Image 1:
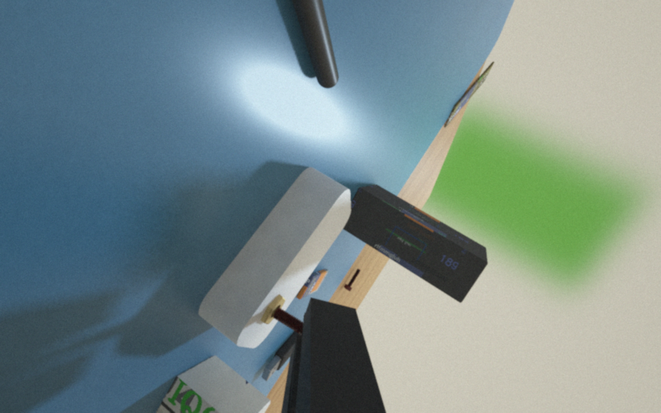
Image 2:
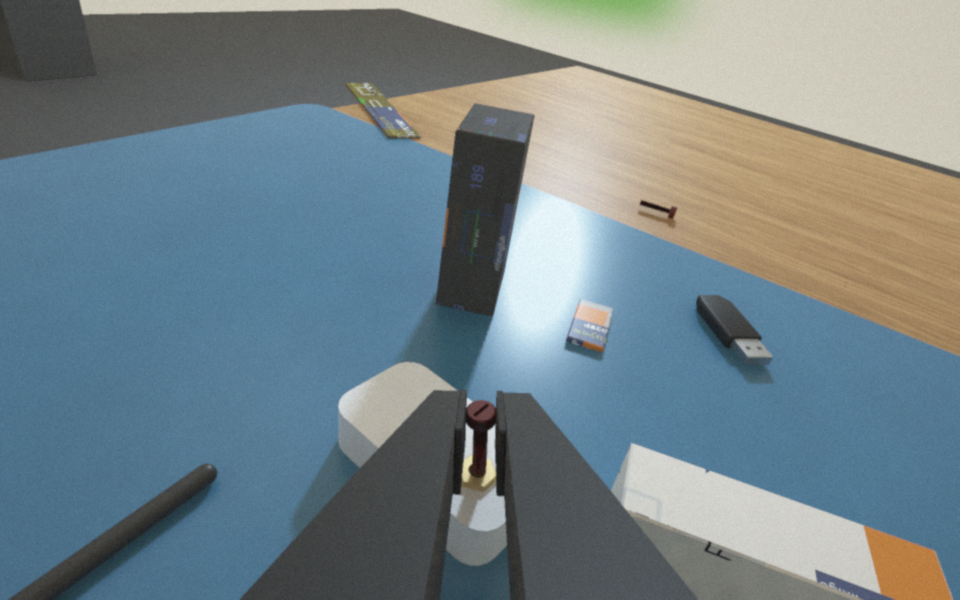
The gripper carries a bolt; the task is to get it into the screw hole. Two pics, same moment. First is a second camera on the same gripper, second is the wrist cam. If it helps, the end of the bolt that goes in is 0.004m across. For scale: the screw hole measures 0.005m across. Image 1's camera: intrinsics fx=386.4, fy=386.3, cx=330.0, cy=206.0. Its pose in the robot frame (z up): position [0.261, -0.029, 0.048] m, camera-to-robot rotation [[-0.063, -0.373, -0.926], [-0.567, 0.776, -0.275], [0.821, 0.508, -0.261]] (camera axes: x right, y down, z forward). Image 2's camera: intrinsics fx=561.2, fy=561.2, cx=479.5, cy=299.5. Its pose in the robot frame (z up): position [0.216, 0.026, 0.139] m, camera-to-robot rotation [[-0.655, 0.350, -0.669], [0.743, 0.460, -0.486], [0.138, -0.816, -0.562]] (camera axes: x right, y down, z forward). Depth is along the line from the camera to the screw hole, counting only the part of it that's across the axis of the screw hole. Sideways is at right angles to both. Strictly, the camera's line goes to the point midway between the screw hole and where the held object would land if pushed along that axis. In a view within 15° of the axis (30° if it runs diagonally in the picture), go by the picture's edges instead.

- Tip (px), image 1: [276, 312]
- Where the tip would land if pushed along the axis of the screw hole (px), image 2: [479, 469]
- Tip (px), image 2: [479, 468]
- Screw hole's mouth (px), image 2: [477, 470]
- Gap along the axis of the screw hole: 0.4 mm
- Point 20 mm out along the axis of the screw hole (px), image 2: [488, 418]
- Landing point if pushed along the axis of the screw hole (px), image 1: [275, 312]
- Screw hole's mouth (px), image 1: [275, 311]
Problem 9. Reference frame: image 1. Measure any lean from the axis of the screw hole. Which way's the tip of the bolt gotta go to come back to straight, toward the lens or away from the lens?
Toward
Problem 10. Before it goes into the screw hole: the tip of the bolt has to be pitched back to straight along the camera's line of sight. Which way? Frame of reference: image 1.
Toward the lens
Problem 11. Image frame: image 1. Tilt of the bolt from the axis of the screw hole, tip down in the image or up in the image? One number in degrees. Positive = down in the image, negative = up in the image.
+4
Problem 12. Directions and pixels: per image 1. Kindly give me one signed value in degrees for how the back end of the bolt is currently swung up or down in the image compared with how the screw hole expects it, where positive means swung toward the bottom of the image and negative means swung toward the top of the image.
-4°
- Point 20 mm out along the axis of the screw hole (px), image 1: [325, 348]
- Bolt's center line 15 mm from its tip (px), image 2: [480, 430]
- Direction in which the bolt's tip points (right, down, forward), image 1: [-0.85, -0.41, 0.32]
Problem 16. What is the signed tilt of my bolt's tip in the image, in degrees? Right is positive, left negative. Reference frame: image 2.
6°
